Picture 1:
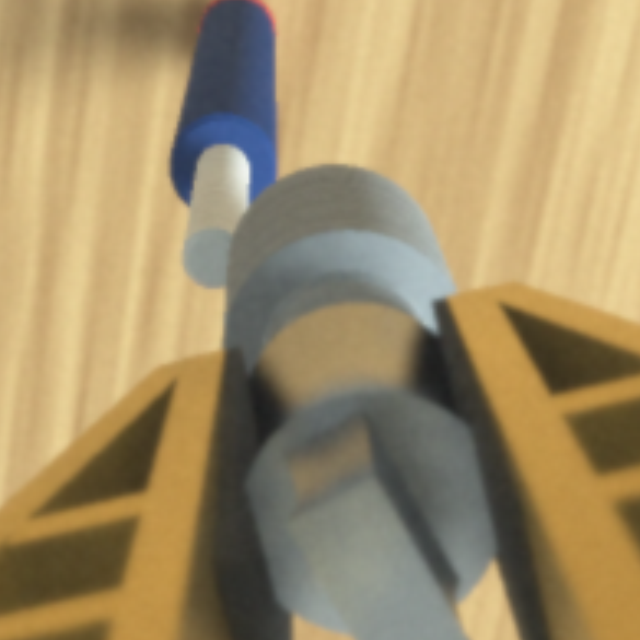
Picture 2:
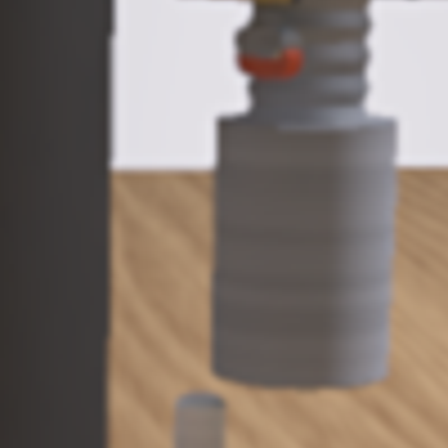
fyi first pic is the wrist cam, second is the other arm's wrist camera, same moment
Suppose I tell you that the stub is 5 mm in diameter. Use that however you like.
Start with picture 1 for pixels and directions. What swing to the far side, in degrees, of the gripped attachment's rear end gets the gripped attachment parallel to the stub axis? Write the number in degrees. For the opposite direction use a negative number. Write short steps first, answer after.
If it were straight, the gripped attachment would be seen about 15° from end-on
It's seen about 14° from end-on
Its rear end leans 15 - 14 = 1° to the near side, so its leading end points to the far side
Final answer: 1
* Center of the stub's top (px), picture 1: (213, 260)
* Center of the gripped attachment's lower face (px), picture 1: (333, 269)
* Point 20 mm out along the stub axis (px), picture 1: (205, 335)
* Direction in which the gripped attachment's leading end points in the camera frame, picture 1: [-0.05, -0.34, 0.94]
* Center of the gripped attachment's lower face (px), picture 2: (298, 373)
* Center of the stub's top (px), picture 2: (200, 396)
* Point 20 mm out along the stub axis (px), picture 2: (205, 181)
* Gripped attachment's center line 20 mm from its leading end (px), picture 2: (305, 158)
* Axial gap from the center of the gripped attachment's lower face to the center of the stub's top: 1.8 mm
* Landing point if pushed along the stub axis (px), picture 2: (297, 392)
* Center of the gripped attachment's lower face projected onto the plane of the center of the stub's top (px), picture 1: (333, 263)
